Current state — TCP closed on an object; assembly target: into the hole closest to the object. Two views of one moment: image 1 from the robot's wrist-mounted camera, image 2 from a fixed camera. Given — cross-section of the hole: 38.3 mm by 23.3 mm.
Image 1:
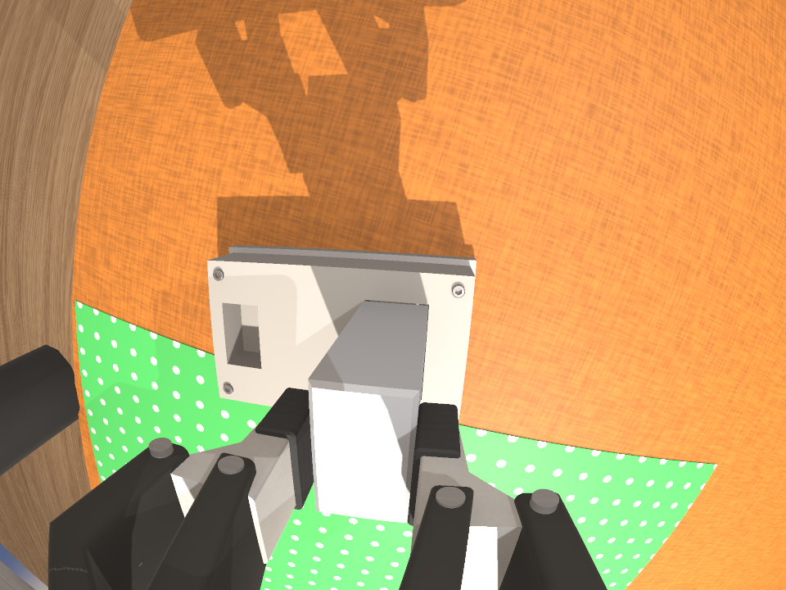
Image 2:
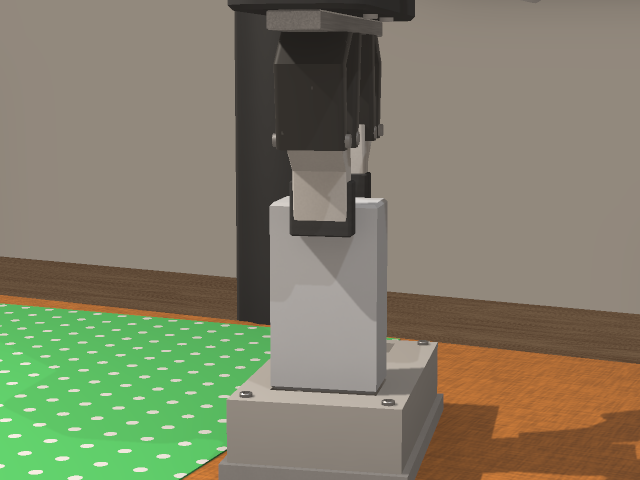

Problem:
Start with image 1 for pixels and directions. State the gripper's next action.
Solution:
It's lined up and straight, so guide it straight in.
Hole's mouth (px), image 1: (394, 352)
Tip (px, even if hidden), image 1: (393, 352)
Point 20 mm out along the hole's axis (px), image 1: (387, 374)
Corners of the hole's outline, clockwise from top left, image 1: (364, 299), (429, 304), (421, 399), (362, 394)
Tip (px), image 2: (329, 384)
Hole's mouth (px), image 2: (329, 384)
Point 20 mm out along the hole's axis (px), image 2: (329, 330)
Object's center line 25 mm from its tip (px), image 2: (329, 316)
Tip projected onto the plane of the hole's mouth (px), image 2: (329, 384)
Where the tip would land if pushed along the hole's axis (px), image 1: (393, 351)
